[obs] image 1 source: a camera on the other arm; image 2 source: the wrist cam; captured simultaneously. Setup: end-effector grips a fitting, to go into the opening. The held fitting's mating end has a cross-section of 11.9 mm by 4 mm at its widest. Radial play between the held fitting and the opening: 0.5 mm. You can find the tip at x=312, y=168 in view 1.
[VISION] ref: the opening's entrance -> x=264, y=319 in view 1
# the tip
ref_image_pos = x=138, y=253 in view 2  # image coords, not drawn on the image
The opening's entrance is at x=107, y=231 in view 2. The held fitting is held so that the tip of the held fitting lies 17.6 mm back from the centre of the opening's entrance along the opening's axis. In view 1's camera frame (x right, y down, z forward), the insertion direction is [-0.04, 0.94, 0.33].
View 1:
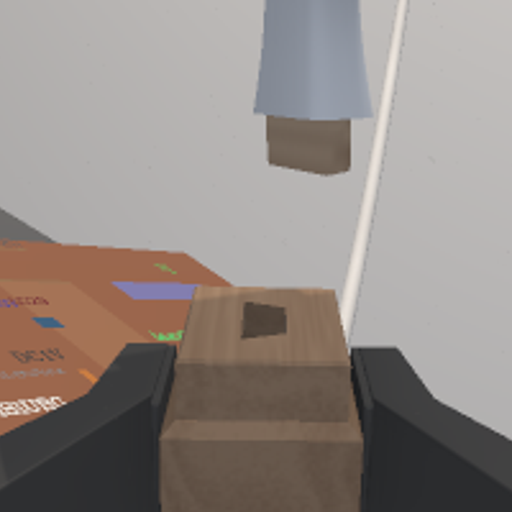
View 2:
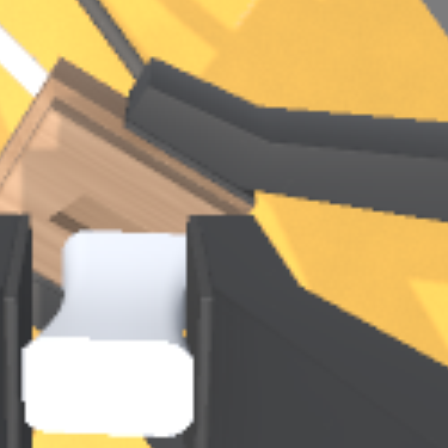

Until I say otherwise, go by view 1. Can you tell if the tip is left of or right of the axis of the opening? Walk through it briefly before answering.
Tip at x=312, y=168, opening at x=264, y=319
Gap along the axis ≈ 17.6 mm
Pushed straight in, it lands at x=306, y=325
Its miss has a component of 42.2 px right
Scale that way ≈ 8.82 px/mm
Offset = 42.2 / 8.82 = 4.8 mm
=> right
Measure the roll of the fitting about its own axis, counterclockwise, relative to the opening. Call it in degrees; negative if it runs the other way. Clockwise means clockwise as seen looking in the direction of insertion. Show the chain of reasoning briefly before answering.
Across its tip, its midline runs from x=297, y=170 to x=326, y=167
Matched to the opening, that would run from x=294, y=168 to x=329, y=168
So it's rolled about 31° counterclockwise
=> 31
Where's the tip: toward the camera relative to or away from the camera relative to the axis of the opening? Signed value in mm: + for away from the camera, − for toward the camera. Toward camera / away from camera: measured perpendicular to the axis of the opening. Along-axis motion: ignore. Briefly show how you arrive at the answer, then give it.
View 1: tip at x=312, y=168, opening at x=264, y=319
View 2: tip at x=138, y=253, opening at x=107, y=231
Let g be the gap along the axis, d the offset away from view 1's camera, and s the offset to the right in view 1
s ≈ 4.8 mm
In view 1 it looks 16.2 mm out along the axis: 0.95 g + 0.32 d - 0.01 s = 16.2
In view 2 it looks 3.4 mm across the axis (right is positive): -0.9 d + 0.43 s = 3.4
Solving: g = 17.6 mm, d = -1.5 mm
=> -1.5
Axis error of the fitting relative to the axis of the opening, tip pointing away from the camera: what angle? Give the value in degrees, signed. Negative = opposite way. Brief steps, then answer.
If it were straight, the fitting would be seen about 80° from end-on
It's seen about 83° from end-on
Its rear end leans 83 - 80 = 3° away from the camera, so its tip points toward the camera
=> -3
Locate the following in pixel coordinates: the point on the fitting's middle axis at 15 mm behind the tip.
x=311, y=20
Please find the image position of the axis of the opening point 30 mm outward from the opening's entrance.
x=269, y=45
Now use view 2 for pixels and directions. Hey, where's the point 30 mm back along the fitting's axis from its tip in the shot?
x=109, y=373
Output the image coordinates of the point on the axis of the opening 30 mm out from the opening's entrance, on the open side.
x=95, y=326
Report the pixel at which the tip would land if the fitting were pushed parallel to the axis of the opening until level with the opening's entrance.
x=140, y=204
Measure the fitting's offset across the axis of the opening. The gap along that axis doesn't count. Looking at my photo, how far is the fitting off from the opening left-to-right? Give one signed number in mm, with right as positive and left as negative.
+3.5 mm
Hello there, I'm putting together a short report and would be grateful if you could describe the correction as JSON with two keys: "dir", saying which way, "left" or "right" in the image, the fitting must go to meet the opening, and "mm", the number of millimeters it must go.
{"dir": "left", "mm": 3.5}
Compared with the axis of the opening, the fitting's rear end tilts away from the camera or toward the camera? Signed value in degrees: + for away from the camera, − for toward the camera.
1
